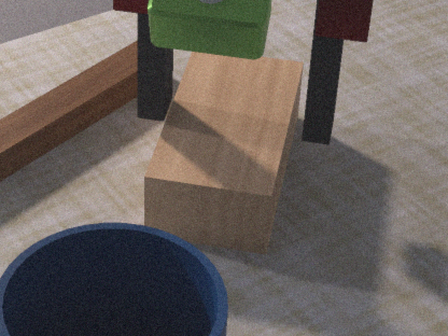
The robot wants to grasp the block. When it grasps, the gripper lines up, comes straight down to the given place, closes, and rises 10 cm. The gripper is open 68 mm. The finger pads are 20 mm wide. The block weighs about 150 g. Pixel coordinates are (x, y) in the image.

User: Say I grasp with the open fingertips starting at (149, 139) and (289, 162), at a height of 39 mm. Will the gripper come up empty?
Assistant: Yes
